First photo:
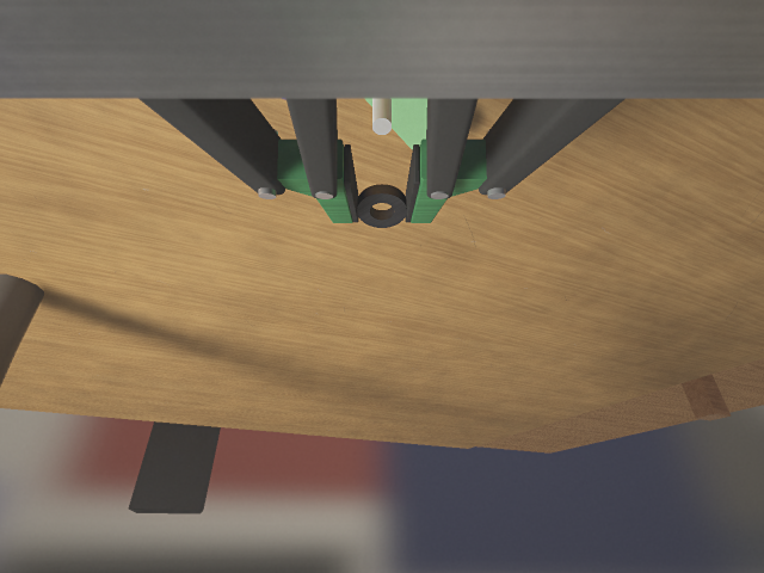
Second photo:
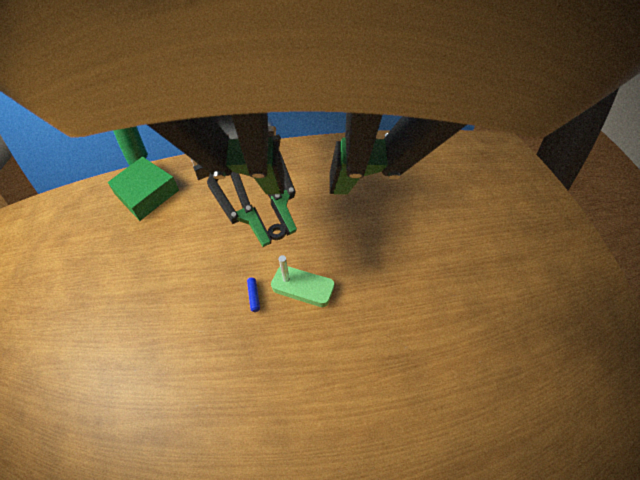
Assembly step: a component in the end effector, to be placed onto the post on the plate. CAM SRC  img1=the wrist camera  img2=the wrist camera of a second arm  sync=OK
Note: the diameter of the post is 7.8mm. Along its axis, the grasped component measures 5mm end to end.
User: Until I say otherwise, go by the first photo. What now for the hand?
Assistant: It's lined up and straight, so guide it straight on.
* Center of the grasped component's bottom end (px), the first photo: (382, 201)
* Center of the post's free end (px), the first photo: (381, 126)
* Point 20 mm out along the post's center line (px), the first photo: (381, 160)
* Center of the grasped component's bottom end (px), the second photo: (277, 233)
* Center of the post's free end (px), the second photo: (282, 258)
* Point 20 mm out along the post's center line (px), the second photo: (279, 246)
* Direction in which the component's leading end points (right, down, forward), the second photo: [0.05, 0.63, 0.78]
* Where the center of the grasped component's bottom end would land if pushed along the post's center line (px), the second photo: (282, 258)
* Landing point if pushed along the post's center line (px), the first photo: (382, 127)
